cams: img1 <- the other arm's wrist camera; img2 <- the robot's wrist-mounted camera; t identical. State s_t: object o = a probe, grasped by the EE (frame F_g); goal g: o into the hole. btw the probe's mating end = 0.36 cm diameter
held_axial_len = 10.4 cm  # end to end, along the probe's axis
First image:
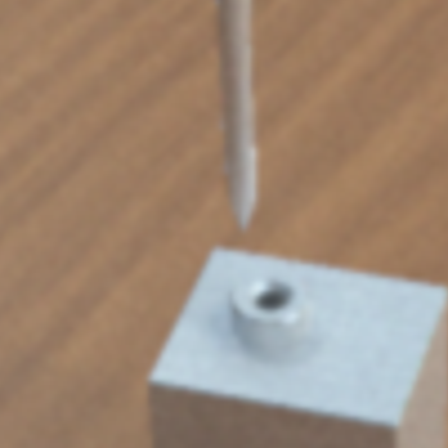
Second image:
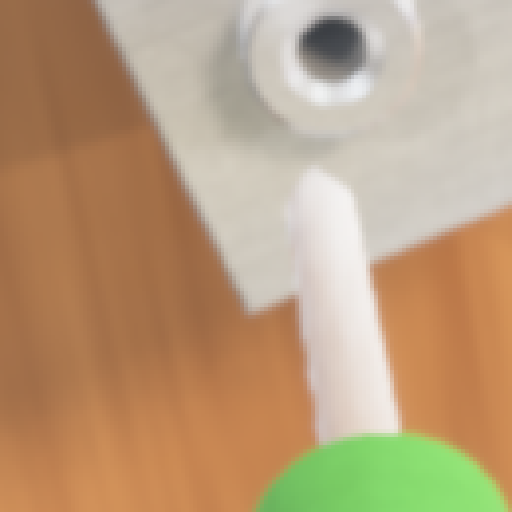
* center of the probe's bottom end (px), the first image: (243, 228)
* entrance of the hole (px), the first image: (270, 295)
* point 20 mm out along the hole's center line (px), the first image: (265, 167)
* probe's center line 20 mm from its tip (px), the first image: (236, 94)
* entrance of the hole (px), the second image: (333, 55)
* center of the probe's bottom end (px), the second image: (313, 172)
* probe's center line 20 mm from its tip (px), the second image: (340, 331)
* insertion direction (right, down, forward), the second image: [0.00, -0.46, 0.89]
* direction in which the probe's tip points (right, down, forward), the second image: [0.00, -0.46, 0.89]
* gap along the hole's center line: 11.2 mm
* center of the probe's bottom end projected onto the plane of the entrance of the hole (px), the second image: (300, 96)
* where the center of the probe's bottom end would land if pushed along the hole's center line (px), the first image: (246, 299)
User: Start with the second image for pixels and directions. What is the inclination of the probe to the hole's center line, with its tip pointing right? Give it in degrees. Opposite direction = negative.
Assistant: 0
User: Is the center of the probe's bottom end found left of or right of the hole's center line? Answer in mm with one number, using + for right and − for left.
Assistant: -2.3
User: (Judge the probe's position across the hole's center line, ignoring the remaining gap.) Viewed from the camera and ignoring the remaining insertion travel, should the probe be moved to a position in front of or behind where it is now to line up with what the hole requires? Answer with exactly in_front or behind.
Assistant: in_front
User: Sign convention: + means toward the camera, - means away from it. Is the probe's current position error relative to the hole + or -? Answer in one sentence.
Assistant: The error is -.
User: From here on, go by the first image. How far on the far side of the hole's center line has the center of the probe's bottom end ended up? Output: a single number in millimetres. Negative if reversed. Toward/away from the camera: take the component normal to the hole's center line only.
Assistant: -0.5
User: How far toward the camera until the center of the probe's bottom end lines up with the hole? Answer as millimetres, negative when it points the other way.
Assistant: -0.5
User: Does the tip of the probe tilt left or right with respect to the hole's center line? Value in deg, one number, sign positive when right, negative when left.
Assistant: 0
